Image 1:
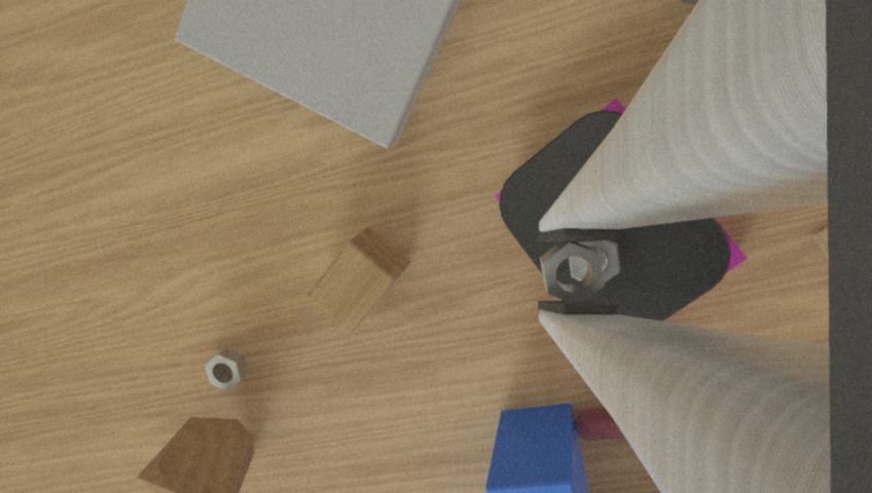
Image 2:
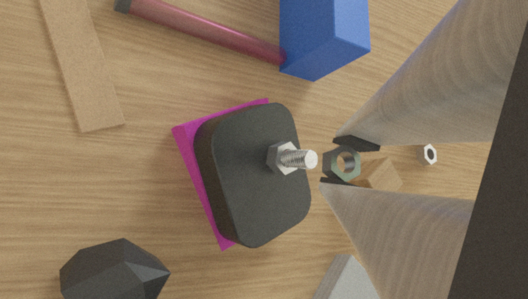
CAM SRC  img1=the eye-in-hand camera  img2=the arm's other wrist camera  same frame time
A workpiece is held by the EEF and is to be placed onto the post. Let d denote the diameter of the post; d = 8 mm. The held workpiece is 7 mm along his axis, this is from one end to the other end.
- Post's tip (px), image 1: (586, 266)
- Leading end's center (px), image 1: (569, 267)
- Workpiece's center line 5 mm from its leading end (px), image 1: (572, 272)
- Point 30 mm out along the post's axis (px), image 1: (568, 281)
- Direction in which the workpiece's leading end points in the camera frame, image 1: [0.05, -0.18, 0.98]
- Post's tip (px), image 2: (311, 159)
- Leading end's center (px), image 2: (336, 164)
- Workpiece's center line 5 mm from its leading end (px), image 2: (343, 163)
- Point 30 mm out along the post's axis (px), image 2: (372, 163)
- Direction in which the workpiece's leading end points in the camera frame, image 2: [-0.39, 0.18, 0.90]
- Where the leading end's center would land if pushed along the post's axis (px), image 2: (315, 163)
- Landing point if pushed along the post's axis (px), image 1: (576, 263)
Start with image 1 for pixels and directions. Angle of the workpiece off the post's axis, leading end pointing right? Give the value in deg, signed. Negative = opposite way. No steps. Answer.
-17
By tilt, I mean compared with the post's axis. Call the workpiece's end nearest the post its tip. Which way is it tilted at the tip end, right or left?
left
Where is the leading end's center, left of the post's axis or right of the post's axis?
Left
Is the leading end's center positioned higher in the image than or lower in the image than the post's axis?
Higher
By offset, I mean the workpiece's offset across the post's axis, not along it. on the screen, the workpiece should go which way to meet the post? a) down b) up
a
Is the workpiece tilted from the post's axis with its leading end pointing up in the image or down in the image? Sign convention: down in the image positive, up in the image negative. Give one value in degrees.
-6
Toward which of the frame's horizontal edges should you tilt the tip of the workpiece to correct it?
Toward the bottom edge
